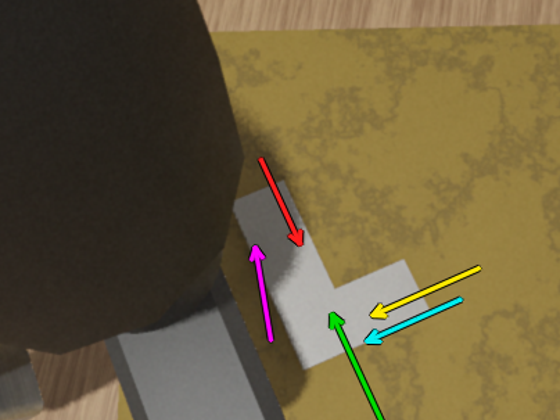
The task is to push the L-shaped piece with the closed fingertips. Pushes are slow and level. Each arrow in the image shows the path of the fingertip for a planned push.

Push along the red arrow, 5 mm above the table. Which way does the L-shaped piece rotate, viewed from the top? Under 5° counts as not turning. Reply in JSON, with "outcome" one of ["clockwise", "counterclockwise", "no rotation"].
{"outcome": "no rotation"}
